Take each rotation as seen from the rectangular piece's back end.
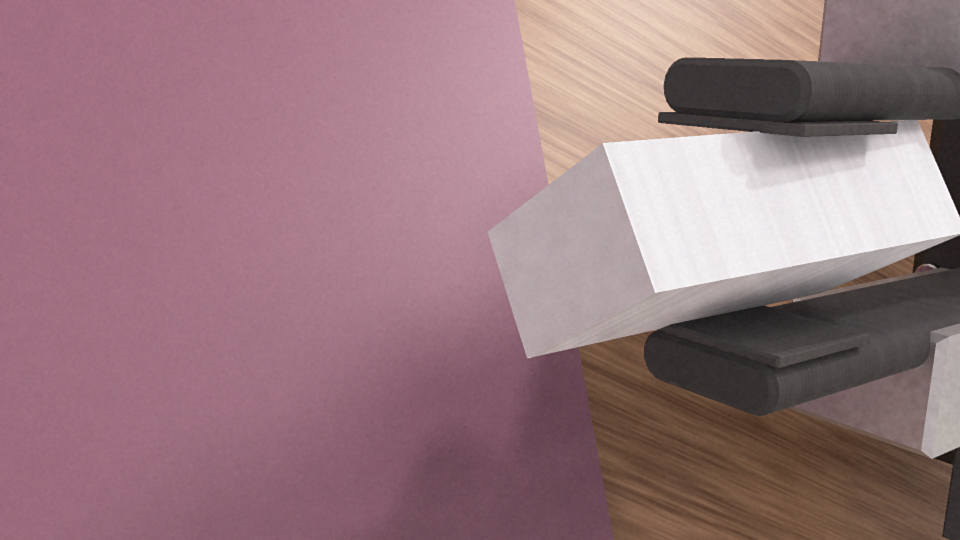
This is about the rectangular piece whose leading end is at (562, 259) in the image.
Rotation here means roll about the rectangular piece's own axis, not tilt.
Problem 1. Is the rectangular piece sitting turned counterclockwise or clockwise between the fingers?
Clockwise
